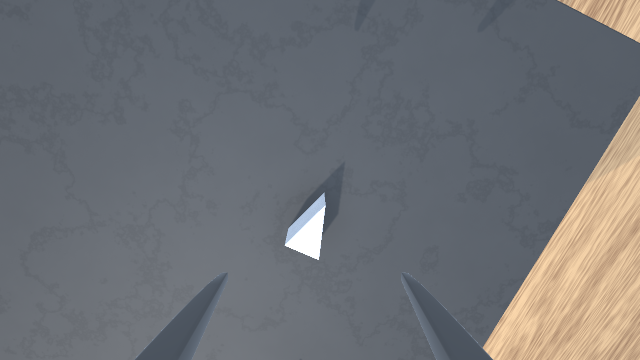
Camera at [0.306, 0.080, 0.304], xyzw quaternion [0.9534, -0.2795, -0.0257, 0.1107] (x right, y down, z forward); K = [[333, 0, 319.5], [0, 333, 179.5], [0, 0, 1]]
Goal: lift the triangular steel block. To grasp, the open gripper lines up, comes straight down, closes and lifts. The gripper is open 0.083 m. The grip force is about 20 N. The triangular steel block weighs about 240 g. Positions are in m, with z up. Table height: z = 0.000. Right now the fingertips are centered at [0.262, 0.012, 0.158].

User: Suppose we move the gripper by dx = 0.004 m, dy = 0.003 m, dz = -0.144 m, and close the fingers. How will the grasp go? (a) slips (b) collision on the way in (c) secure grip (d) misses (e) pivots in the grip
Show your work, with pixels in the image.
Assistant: Open fingertips: [271, 189] and [363, 189]
Their height above the table: 0.014 m
Way in: clear.
Between the pads: nothing. They close 0.004 m to the side of it.
Answer: d
